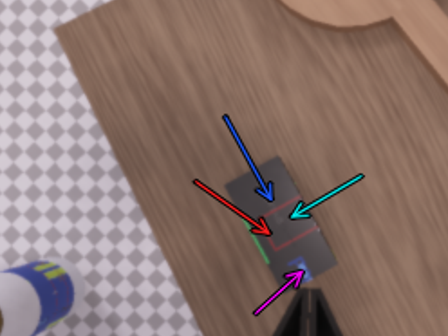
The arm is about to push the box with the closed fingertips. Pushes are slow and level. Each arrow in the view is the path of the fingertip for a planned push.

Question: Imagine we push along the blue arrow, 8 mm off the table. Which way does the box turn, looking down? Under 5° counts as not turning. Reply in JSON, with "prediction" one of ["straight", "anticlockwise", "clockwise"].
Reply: {"prediction": "straight"}
